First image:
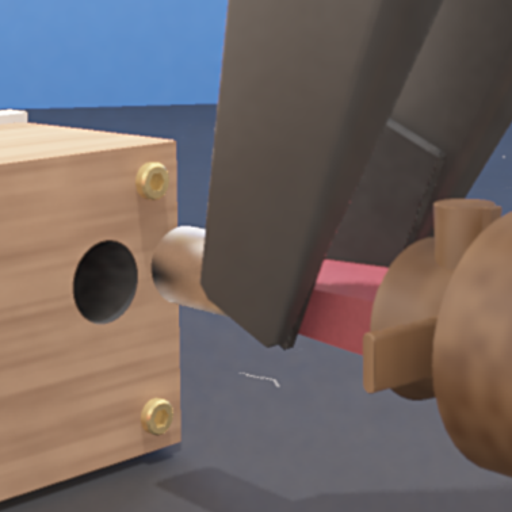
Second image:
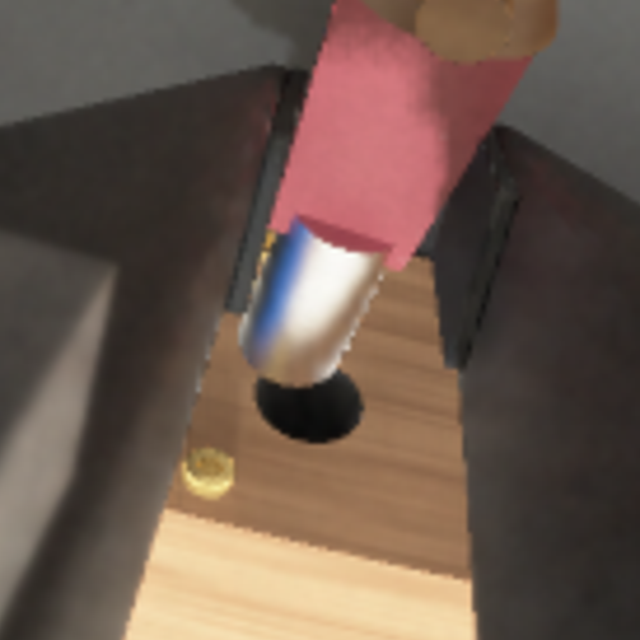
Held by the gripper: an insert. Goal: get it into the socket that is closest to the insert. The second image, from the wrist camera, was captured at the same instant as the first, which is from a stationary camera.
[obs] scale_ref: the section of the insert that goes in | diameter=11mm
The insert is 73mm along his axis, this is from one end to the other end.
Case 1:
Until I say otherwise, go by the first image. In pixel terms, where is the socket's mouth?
[106, 282]

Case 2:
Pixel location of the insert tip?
[180, 264]

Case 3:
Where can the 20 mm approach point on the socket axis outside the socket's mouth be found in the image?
[200, 305]

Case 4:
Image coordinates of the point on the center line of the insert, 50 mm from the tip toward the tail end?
[451, 324]

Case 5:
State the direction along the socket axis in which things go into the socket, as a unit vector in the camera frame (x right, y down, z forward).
[-0.67, -0.11, 0.73]

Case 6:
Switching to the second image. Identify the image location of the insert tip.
[287, 346]

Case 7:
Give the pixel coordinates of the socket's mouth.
[309, 399]

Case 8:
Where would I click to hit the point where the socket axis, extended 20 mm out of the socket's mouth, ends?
[350, 276]

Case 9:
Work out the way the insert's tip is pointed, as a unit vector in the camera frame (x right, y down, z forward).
[-0.28, 0.73, 0.62]

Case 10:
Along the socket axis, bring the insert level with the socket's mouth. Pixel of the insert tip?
[267, 414]

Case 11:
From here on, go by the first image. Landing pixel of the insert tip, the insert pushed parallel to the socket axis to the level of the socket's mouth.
[127, 253]

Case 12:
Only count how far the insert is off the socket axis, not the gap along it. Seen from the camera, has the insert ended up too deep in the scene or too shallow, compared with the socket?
Too deep

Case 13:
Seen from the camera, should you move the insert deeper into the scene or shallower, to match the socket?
Shallower
